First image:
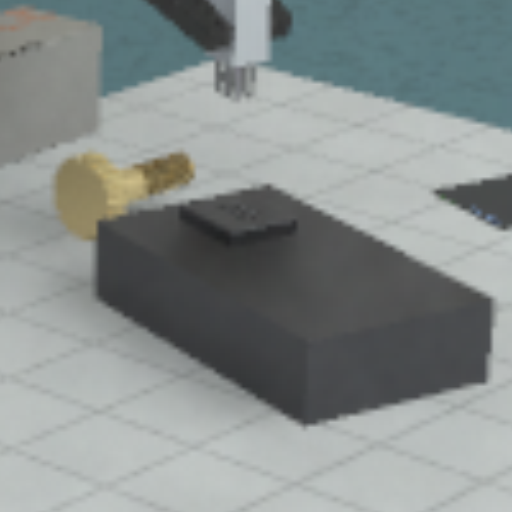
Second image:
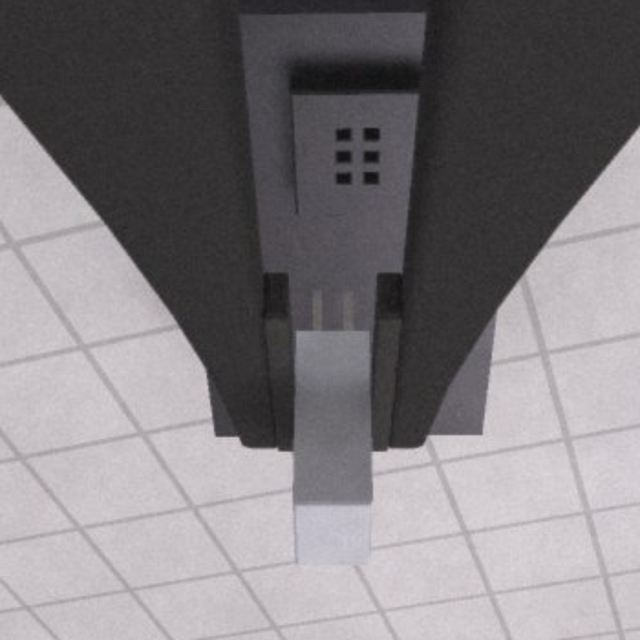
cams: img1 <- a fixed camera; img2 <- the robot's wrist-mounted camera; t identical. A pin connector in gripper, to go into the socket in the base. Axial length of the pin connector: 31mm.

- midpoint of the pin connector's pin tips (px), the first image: (233, 94)
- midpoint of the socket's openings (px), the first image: (237, 211)
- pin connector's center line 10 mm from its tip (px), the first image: (235, 45)
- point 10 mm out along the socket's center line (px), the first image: (239, 164)
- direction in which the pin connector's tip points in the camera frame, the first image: [0.03, 0.85, 0.53]
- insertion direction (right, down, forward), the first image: [0.03, 0.85, 0.53]
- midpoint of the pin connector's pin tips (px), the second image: (332, 315)
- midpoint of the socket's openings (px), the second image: (357, 157)
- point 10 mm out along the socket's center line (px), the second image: (358, 211)
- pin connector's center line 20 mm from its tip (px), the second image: (332, 451)
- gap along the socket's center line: 26 mm
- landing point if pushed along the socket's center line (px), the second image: (332, 167)
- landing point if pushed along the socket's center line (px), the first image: (229, 216)
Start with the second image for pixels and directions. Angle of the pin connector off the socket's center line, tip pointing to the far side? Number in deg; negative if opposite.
0
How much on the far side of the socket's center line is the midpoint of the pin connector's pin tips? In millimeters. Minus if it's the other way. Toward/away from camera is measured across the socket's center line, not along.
+2
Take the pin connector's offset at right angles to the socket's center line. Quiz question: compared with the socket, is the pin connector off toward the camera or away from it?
Away from it
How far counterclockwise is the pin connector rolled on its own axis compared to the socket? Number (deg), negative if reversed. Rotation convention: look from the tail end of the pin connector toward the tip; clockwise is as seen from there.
-1
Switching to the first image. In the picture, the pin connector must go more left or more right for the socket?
More right
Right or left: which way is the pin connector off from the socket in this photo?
It's off to the left.
